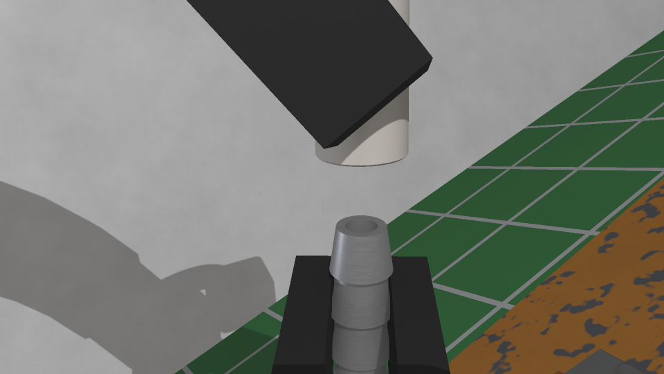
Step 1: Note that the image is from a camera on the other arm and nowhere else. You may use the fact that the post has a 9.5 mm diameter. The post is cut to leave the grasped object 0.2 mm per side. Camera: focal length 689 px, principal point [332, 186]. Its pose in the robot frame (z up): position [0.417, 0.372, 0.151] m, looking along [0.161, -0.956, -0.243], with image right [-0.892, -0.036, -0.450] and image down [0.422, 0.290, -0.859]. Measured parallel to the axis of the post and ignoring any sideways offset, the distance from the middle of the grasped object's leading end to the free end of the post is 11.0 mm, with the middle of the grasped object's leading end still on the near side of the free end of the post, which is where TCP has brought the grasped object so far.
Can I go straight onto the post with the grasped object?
No. Tilt the grasped object's rear end 4° closer to the camera, pivoting on its leading end. Then slide it straight on.
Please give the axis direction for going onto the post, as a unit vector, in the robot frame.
[0.44, -0.09, -0.89]
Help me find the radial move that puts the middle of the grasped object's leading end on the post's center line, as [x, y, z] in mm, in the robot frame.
[0.0, 0.0, 0.0]
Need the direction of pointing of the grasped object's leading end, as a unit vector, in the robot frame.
[0.43, -0.02, -0.90]
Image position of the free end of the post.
[361, 225]
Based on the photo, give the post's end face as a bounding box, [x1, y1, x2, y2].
[336, 215, 386, 236]
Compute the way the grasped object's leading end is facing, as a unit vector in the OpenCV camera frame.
[0.03, 0.95, 0.31]
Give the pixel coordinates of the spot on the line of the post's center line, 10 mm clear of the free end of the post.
[361, 160]
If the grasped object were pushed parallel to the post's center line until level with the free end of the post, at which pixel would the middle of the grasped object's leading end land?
[361, 225]
